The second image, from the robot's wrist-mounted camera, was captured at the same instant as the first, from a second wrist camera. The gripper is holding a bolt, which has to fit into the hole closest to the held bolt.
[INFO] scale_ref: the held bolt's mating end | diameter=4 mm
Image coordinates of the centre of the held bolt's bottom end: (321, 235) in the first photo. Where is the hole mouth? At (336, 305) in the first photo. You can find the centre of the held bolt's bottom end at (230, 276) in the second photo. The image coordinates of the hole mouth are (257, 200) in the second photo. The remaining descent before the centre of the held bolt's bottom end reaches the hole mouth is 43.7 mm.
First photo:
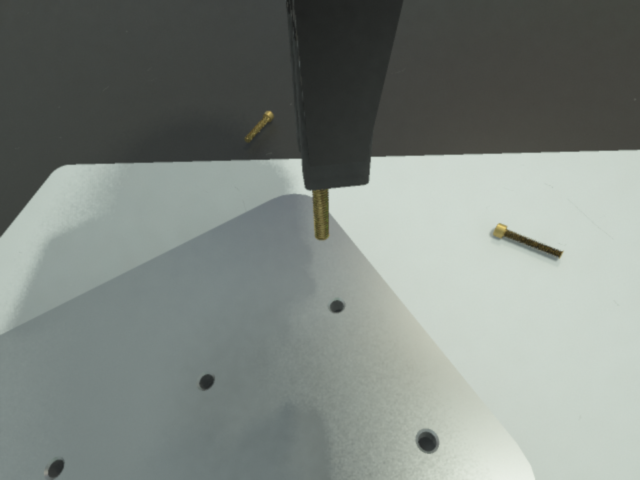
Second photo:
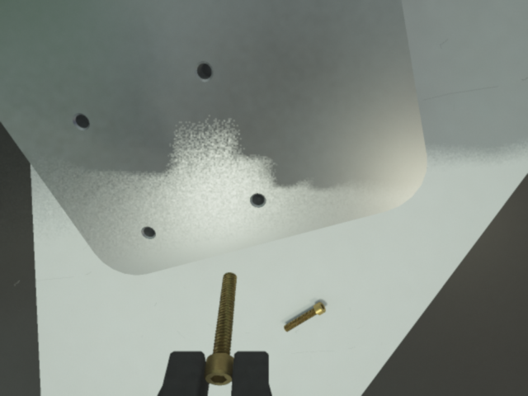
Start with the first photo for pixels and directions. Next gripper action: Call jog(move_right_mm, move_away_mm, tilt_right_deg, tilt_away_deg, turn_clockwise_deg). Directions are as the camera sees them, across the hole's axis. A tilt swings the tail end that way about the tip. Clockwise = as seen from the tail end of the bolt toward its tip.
jog(-1.0, 3.4, -9, -4, 0)
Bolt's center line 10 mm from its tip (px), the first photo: (320, 206)
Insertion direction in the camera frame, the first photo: [0.16, 0.61, 0.78]
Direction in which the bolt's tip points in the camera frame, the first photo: [0.03, 0.69, 0.72]
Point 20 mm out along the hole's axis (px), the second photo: (252, 227)
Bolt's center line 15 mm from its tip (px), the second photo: (224, 325)
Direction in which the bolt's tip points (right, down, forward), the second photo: [0.00, -0.58, 0.82]
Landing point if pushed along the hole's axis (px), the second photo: (249, 202)
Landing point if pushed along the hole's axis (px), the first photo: (341, 313)

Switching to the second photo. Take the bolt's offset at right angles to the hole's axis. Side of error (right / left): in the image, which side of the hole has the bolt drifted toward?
Left

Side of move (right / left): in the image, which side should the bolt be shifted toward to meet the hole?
Right
